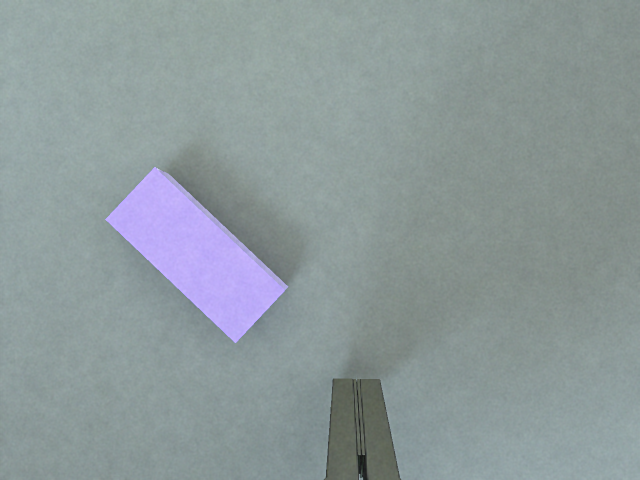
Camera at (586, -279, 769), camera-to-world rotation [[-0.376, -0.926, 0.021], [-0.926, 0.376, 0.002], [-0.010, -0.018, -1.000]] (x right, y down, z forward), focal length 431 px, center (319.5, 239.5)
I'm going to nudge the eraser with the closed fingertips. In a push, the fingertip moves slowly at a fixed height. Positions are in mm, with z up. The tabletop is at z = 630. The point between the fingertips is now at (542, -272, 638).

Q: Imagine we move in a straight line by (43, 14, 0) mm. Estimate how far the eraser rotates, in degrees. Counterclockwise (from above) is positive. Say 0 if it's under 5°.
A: 8

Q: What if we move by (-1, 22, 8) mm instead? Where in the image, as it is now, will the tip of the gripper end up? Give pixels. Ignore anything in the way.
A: (286, 435)

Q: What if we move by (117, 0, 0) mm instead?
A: (212, 38)

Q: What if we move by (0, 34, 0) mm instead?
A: (252, 432)

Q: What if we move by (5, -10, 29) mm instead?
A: (396, 397)
